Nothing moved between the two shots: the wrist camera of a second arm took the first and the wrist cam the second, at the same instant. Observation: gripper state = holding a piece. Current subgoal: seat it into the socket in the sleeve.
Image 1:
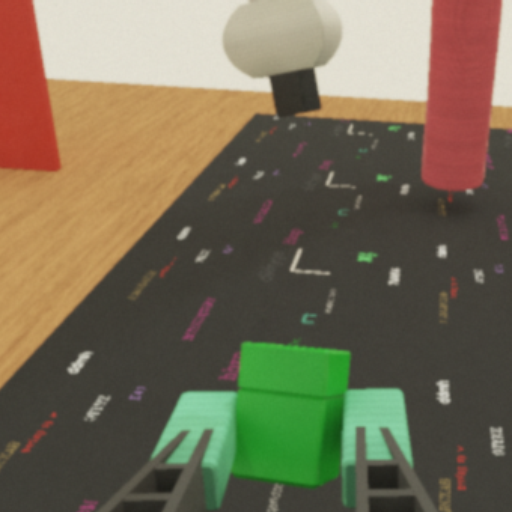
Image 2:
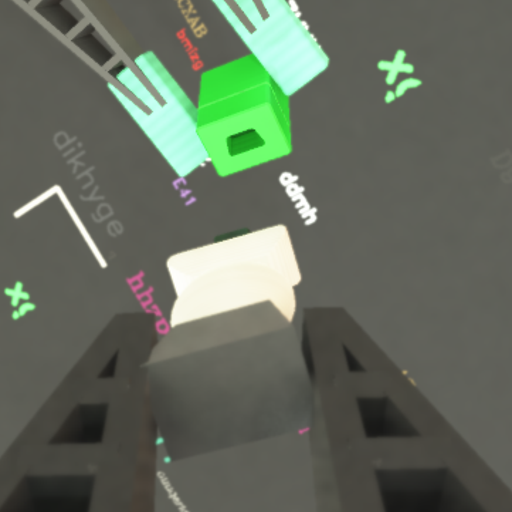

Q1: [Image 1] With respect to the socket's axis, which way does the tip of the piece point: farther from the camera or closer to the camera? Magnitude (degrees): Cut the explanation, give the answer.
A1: 16° farther
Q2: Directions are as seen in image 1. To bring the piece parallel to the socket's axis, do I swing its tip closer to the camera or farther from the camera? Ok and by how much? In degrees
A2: 16° closer
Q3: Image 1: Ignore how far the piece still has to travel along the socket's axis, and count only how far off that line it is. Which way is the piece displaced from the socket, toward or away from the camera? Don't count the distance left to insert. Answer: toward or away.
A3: toward
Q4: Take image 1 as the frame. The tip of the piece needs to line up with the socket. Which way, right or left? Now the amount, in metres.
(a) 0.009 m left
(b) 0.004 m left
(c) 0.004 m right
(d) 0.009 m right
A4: c
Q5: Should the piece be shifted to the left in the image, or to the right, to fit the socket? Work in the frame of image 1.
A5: It should be shifted to the right.
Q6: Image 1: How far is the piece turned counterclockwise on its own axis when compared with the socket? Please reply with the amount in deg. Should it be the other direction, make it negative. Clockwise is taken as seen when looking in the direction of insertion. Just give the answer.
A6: -6
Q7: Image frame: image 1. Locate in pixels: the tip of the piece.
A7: (297, 114)
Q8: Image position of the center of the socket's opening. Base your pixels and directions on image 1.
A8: (297, 347)
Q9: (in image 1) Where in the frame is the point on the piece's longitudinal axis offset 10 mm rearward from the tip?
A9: (285, 51)
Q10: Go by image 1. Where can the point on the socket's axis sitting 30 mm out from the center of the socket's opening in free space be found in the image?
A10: (312, 180)
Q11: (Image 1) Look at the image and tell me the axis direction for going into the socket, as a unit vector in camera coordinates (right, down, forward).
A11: [-0.09, 0.99, 0.05]
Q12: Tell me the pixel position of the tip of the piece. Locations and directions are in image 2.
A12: (234, 244)
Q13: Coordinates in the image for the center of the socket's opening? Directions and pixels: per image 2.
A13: (243, 141)
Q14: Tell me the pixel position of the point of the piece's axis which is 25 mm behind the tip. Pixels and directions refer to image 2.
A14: (232, 301)
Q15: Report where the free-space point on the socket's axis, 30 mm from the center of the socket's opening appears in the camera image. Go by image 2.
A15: (241, 235)
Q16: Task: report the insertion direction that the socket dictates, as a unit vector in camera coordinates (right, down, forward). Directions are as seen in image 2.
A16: [0.06, -0.65, 0.76]
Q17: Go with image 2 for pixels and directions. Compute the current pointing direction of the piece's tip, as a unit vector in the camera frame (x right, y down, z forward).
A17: [0.06, -0.30, 0.95]
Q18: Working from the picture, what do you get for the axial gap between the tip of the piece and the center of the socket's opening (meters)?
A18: 0.040
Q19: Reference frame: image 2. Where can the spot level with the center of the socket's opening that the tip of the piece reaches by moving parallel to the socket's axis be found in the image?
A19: (238, 115)
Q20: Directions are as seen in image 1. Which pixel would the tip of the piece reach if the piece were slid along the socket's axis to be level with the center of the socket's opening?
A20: (276, 345)
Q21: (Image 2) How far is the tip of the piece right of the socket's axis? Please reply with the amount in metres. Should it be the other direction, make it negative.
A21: -0.001
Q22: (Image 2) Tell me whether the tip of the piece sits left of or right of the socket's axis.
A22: left
